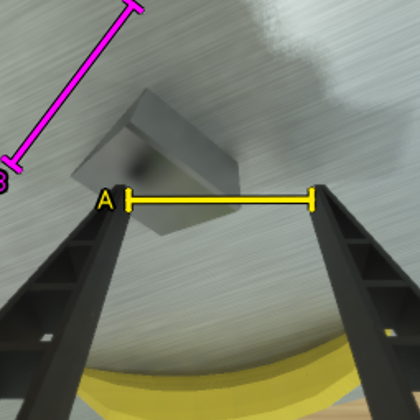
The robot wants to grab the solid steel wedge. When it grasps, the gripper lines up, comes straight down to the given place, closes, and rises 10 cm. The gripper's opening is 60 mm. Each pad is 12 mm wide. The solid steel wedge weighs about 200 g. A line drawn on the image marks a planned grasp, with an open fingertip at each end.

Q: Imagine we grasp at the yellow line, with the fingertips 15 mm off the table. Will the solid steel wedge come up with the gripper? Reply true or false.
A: false
